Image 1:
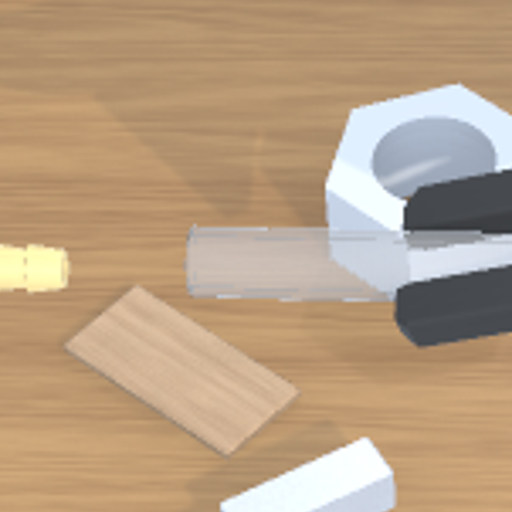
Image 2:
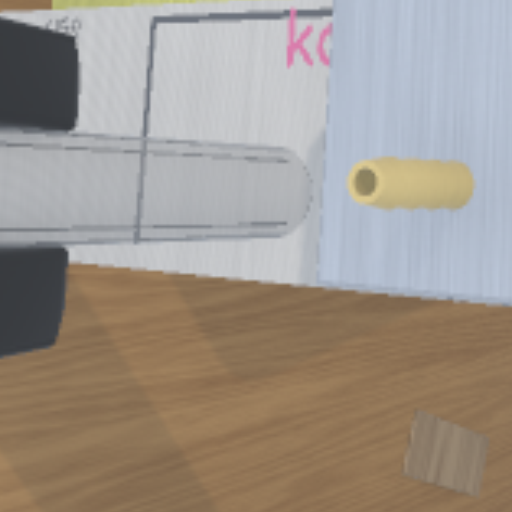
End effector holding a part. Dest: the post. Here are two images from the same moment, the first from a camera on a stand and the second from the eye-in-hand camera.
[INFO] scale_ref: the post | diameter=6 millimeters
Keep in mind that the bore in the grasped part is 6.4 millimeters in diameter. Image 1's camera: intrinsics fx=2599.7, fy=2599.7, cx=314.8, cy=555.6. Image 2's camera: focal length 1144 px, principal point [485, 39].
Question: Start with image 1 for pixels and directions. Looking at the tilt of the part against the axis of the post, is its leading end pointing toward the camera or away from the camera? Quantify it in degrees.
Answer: 0°
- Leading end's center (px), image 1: [190, 261]
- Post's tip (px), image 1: [65, 269]
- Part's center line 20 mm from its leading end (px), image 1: [351, 265]
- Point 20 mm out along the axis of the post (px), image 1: [224, 273]
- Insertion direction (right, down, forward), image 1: [-0.99, -0.04, 0.10]
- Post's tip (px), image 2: [365, 182]
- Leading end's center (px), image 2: [277, 192]
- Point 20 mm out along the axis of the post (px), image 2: [242, 178]
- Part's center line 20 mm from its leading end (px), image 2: [119, 189]
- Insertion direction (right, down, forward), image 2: [0.48, 0.13, 0.87]
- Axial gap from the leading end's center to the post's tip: 15.8 mm
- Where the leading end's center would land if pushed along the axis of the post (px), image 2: [370, 193]
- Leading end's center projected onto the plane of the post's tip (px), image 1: [65, 258]
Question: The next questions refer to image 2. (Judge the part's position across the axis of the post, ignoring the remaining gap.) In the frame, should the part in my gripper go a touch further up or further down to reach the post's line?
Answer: up
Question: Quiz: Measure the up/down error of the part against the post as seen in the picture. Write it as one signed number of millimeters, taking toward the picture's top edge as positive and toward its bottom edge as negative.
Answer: -1.2 mm
